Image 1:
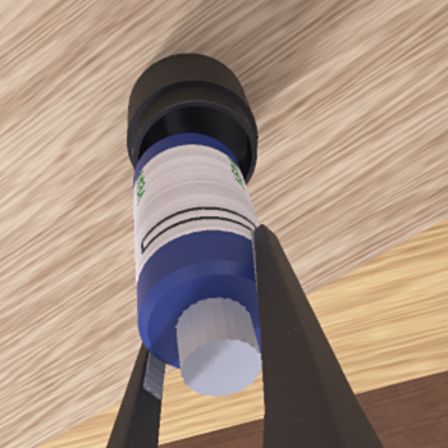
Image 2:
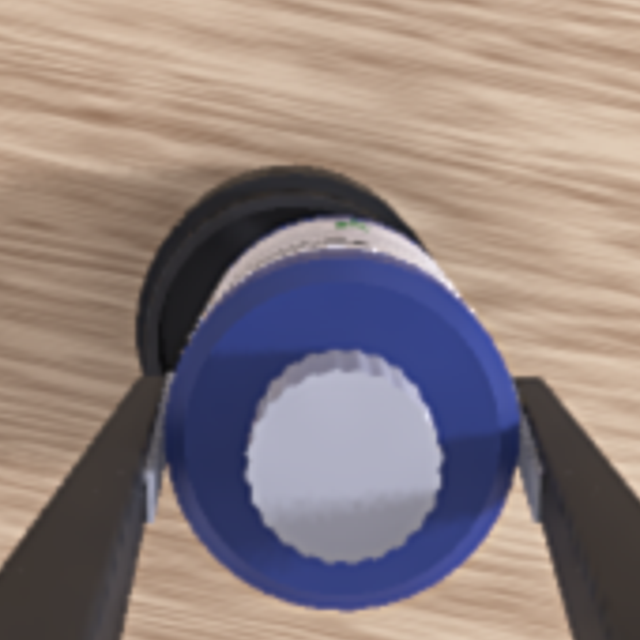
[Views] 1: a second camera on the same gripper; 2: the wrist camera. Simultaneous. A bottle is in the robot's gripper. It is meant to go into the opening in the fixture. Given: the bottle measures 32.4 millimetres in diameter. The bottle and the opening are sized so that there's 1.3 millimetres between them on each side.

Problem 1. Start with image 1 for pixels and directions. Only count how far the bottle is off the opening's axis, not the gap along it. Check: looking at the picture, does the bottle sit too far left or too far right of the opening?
Too far left
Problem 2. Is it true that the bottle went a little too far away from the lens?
Yes
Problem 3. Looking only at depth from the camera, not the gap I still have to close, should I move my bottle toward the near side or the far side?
Toward the near side.
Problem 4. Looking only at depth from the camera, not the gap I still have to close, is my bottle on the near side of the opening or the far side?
It's on the far side.
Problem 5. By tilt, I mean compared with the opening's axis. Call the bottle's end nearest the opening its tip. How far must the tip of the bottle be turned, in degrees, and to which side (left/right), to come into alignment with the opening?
2 degrees, right
